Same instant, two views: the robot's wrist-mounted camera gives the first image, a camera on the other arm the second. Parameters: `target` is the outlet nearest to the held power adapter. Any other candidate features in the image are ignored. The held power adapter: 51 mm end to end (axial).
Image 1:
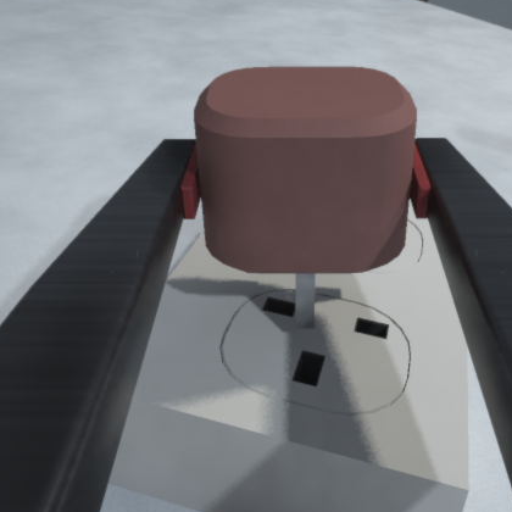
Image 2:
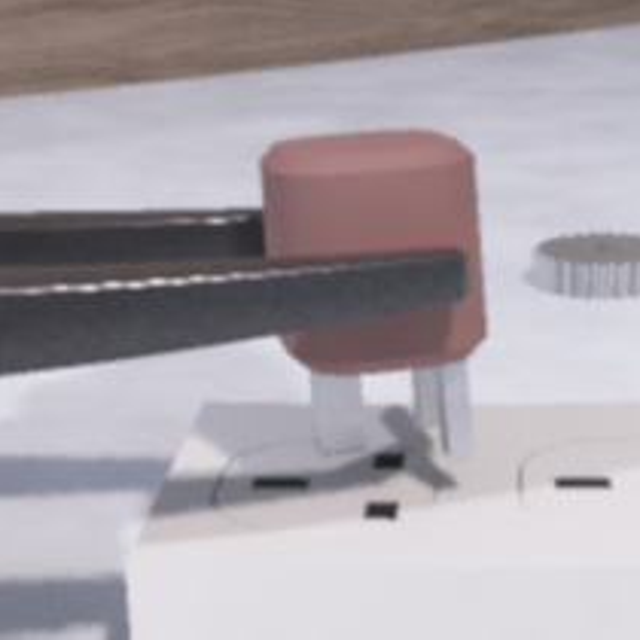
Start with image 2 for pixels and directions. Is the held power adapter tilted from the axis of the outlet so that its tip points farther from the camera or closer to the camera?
Closer
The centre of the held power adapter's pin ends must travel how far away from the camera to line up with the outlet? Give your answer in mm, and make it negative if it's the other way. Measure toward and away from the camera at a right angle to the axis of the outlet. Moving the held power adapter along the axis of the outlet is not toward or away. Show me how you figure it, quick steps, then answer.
Image 2: tip at (387, 445), outlet at (326, 484)
Image 1: tip at (304, 295), outlet at (316, 344)
Let g be the gap along the axis, d the offset away from image 2's camera, and s the offset to the right in image 2
s ≈ 10.0 mm
In image 2 it looks 6.2 mm out along the axis: 0.93 g + 0.38 d - 0.01 s = 6.2
In image 1 it looks -4.2 mm across the axis (right is positive): -1.0 d + 0.04 s = -4.2
Solving: g = 4.9 mm, d = 4.6 mm
Answer: -4.6
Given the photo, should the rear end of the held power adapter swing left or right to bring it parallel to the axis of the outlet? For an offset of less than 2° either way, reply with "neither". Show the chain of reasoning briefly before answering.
Tip at (387, 445)
50 mm back along its center line: (362, 148)
If it were straight, that would be at (381, 150)
The difference has a component of 18.7 px left
At about 6.26 px/mm, that's 18.7 / 6.26 = 3.0 mm
Its rear end leans asin(3.0 / 50) = 3° that way, so its tip points right
Answer: Right
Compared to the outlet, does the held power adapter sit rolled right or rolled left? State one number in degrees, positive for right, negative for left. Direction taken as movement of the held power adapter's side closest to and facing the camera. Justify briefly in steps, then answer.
Across its tip, its midline runs from (317, 453) to (455, 436)
Matched to the outlet, that would run from (317, 448) to (457, 441)
So it's rolled about 14° right
Answer: 14
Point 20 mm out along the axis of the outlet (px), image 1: (326, 269)
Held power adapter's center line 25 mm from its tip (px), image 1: (304, 203)
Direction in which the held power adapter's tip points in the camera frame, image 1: [0.01, 0.88, 0.47]
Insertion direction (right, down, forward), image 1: [-0.08, 0.90, 0.42]
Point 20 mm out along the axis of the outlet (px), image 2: (323, 369)
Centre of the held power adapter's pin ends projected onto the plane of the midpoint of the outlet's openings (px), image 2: (387, 472)
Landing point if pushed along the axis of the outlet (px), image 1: (302, 311)
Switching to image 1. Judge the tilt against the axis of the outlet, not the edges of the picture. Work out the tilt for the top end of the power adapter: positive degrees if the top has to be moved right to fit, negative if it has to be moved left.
+5°
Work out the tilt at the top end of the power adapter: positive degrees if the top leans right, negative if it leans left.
-5°
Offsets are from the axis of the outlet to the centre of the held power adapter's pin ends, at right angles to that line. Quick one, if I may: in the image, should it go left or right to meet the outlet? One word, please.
right
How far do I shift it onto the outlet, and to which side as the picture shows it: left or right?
4.0 mm to the right
